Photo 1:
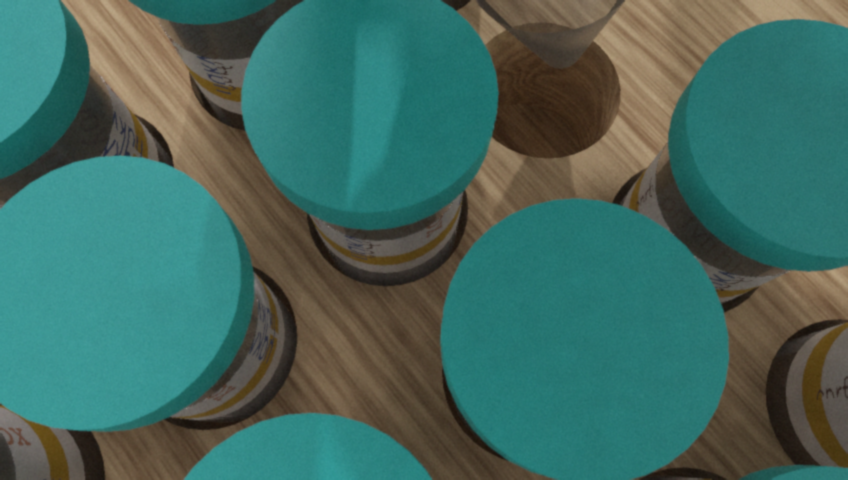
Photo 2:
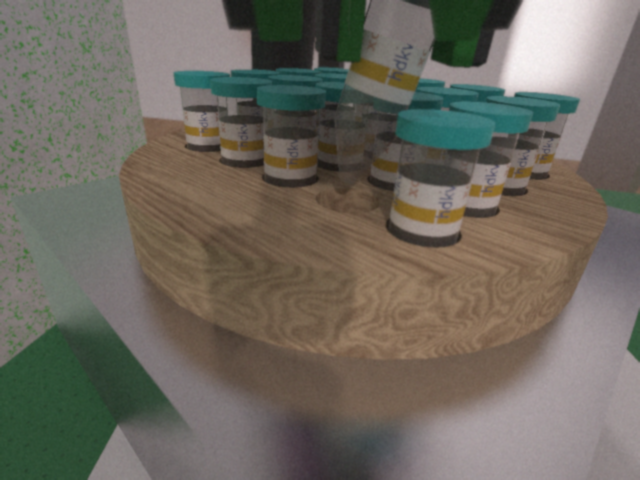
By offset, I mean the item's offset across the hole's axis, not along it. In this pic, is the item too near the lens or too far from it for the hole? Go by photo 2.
Too near

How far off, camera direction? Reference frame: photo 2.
2 mm too close to the camera.

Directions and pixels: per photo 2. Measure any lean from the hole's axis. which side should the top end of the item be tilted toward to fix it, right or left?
left

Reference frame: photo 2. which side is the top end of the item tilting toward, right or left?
right

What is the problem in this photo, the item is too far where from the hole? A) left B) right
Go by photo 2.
A

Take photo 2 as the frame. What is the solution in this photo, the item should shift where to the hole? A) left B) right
B
